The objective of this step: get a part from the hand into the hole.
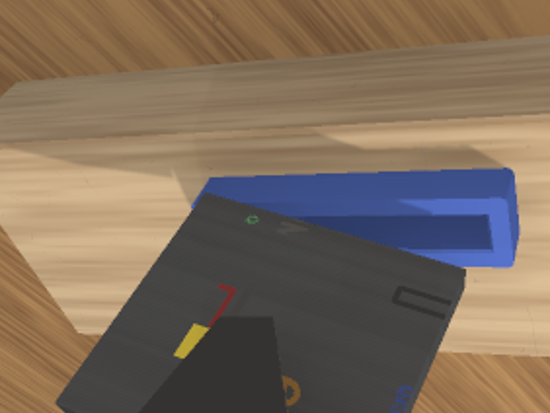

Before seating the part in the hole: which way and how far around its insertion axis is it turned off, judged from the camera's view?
clockwise 12°

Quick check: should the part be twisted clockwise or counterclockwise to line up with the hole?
counterclockwise
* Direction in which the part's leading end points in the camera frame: [0.39, -0.79, 0.48]

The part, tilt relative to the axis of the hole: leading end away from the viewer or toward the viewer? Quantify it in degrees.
12 deg toward

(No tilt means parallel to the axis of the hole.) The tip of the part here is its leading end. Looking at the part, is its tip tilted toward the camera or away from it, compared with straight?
toward
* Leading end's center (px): (331, 237)
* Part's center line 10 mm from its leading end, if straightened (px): (311, 281)
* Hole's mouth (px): (346, 234)
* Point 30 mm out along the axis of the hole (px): (286, 375)

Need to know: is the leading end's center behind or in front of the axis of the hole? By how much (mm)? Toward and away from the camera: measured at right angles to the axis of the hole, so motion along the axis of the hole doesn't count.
1.7 mm in front

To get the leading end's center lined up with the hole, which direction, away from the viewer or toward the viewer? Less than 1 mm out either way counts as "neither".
Away
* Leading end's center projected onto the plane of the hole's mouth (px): (338, 222)
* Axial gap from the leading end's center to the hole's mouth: 3.9 mm
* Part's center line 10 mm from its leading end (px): (303, 286)
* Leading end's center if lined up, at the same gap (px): (340, 250)
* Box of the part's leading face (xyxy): [205, 191, 466, 287]
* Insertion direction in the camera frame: [0.25, -0.72, 0.65]

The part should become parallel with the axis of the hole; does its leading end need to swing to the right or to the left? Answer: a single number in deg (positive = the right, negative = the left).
-5

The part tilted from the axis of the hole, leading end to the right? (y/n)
Yes
